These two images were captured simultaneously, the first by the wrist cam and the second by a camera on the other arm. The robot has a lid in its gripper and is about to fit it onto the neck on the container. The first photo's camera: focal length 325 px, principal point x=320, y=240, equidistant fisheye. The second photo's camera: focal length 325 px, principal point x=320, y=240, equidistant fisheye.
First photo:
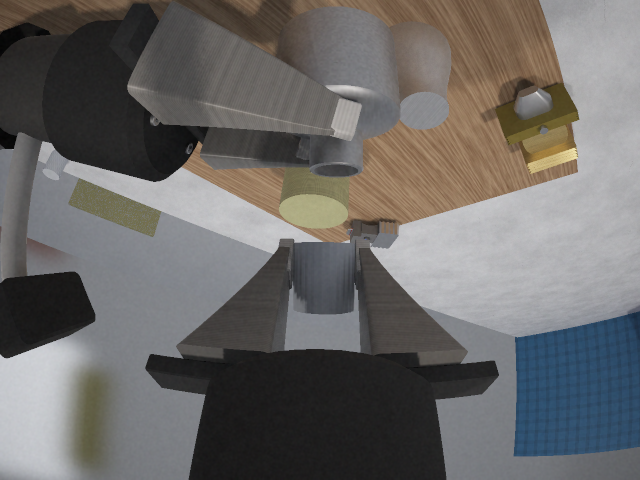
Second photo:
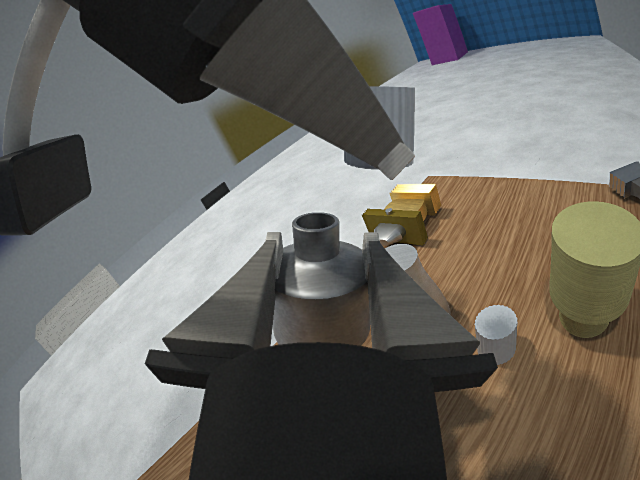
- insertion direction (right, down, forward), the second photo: [0.05, 0.89, 0.45]
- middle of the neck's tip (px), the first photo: x=336, y=171
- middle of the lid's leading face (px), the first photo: x=324, y=243

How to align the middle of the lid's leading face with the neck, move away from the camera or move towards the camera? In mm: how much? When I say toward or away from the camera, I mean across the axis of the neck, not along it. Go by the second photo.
0.9 mm away

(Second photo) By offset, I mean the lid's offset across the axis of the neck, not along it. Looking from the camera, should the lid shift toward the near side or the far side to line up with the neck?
Far side

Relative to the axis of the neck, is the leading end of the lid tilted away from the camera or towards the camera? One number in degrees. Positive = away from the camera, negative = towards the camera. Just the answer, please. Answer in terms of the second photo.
0
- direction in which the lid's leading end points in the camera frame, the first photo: [0.01, -1.00, 0.07]
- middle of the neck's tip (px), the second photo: x=315, y=220
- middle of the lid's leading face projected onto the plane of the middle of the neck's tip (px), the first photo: x=325, y=186
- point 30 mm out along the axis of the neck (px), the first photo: x=335, y=261
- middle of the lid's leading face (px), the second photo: x=378, y=161
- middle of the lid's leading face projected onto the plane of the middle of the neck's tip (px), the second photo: x=377, y=221

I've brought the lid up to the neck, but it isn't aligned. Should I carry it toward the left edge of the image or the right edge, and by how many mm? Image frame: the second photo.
The left edge, 23.5 mm

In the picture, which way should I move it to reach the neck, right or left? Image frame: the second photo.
left
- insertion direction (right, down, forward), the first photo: [0.01, -1.00, 0.07]
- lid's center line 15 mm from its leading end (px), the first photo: x=323, y=281
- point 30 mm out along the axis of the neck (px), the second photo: x=311, y=142
